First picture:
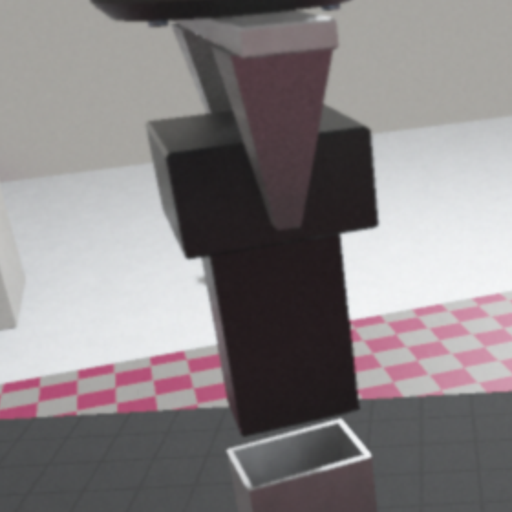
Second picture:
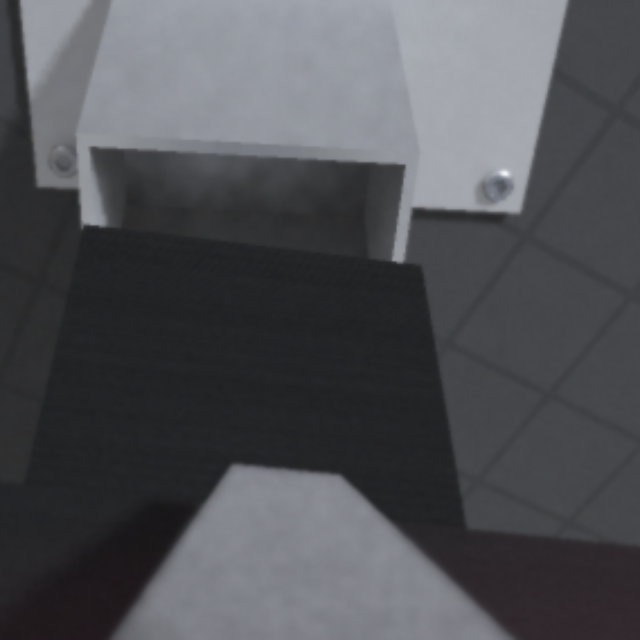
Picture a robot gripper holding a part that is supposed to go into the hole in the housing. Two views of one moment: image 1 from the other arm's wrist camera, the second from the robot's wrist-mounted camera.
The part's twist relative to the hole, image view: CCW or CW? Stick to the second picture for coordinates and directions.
CW

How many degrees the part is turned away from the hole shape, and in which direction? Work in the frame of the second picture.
4° clockwise

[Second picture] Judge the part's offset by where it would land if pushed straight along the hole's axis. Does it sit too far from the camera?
Yes.

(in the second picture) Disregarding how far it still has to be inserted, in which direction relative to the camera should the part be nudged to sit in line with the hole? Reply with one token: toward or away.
toward

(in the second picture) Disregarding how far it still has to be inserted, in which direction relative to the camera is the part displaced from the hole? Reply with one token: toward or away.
away
